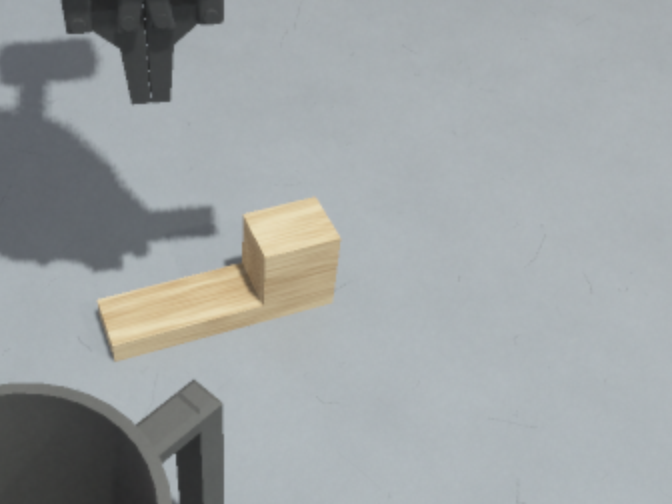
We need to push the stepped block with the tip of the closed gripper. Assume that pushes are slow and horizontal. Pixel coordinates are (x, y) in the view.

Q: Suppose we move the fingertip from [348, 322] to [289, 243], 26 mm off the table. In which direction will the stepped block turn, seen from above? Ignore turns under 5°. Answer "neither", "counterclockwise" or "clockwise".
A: counterclockwise
